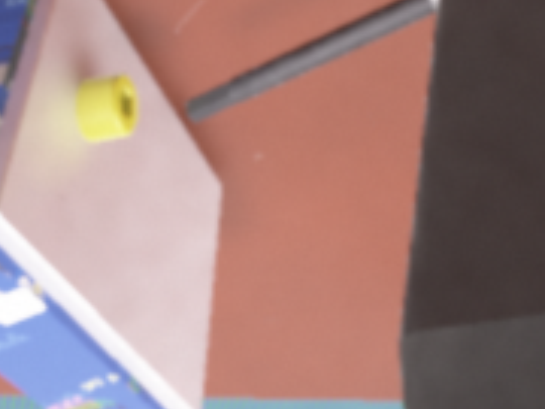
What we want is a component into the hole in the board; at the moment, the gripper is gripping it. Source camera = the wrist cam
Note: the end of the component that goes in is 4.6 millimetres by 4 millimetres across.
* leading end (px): [193, 110]
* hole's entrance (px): [126, 103]
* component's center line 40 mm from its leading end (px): [381, 22]
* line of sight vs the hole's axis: 68°
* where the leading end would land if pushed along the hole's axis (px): [130, 122]

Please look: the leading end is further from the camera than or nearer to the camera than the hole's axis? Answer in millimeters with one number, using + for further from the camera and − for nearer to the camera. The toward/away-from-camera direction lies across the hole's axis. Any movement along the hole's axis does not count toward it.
+0.7

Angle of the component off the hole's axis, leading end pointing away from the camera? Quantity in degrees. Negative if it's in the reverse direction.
+22

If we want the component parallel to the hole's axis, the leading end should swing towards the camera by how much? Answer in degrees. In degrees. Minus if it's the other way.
+22

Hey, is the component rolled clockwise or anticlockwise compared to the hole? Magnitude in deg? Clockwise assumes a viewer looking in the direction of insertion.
Hard to tell from this view: somewhere between 26° clockwise and 26° anticlockwise. A closer look or another angle would help.

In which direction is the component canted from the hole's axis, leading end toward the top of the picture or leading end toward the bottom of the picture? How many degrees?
down, 12°
